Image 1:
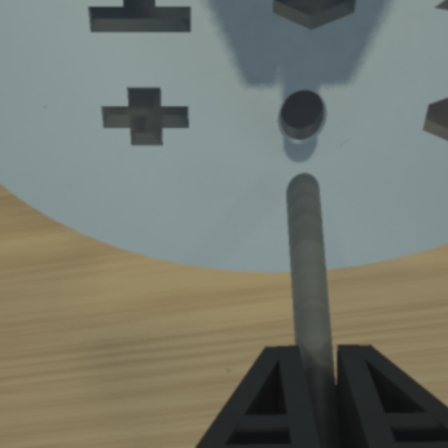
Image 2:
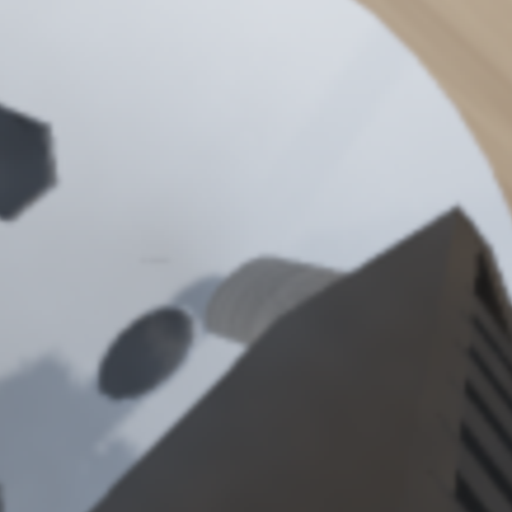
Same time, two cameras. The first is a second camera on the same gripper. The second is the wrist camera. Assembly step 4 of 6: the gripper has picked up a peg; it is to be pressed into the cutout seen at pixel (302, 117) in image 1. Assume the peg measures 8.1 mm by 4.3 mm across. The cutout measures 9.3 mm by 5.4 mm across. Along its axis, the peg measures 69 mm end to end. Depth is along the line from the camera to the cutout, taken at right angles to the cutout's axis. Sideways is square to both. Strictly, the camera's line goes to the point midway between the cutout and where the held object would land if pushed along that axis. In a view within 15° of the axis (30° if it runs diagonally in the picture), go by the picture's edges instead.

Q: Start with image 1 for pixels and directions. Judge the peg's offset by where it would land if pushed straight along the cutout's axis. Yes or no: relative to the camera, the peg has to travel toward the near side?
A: Yes
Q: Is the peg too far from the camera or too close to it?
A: Too far from the camera, by 7.6 mm.
